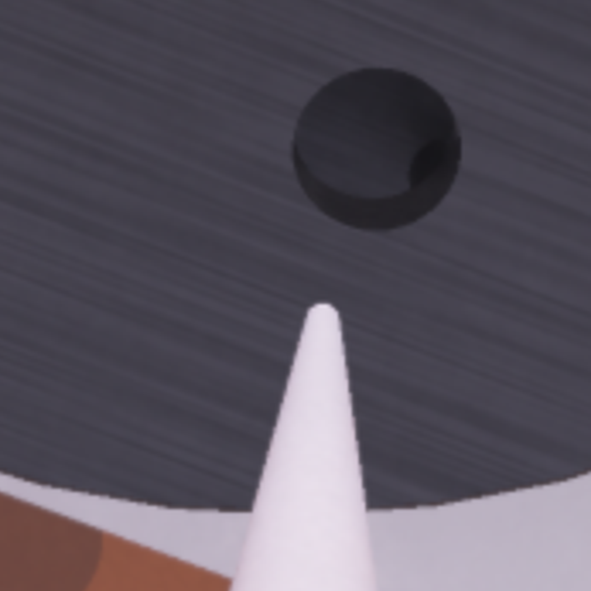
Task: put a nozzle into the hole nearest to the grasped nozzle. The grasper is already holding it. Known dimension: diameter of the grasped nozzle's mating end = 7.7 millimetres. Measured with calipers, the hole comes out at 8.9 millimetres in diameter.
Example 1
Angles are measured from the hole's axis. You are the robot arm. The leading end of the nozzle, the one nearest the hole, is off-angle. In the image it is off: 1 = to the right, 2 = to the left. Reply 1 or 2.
1
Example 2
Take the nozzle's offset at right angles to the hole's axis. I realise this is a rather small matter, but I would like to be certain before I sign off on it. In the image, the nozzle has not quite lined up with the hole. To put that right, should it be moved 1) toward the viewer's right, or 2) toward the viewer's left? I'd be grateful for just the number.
1
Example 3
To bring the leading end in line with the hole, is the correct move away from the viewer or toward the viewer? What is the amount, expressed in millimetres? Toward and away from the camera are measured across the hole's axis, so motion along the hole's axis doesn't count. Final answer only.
toward, 3.0 mm
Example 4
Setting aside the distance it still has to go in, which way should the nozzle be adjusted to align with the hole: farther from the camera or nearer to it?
Nearer
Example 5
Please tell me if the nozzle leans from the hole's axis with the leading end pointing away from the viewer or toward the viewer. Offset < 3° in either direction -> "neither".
toward
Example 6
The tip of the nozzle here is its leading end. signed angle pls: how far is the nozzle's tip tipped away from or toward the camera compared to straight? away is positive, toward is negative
-6.2°
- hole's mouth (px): (376, 149)
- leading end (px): (322, 318)
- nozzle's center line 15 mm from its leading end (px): (313, 459)
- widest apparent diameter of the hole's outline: 169 px
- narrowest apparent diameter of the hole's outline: 162 px
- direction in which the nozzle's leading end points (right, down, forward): [0.05, -0.37, 0.93]
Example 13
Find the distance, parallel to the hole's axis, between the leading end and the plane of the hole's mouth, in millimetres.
Hard to tell when looking along the axis: about 5 to 24 mm. A look from the side would settle it.
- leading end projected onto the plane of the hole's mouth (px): (316, 211)
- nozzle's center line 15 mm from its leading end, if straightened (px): (329, 423)
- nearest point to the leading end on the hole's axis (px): (389, 251)
